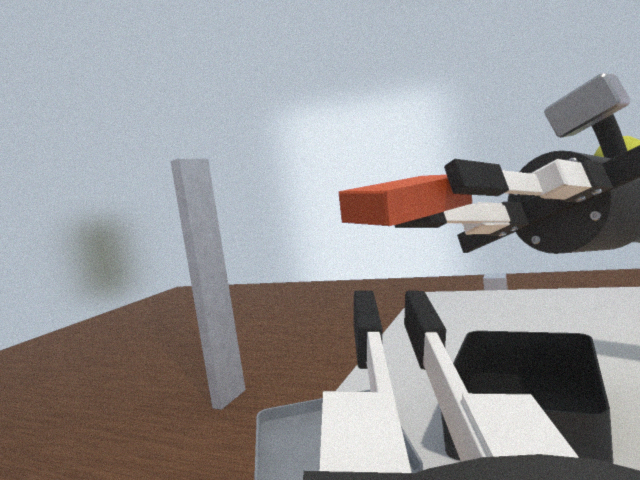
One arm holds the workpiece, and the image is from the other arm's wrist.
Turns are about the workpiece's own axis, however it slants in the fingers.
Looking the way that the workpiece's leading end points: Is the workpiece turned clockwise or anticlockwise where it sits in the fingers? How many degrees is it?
Anticlockwise, 26°
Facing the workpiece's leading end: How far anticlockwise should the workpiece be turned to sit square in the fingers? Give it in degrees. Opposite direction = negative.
26
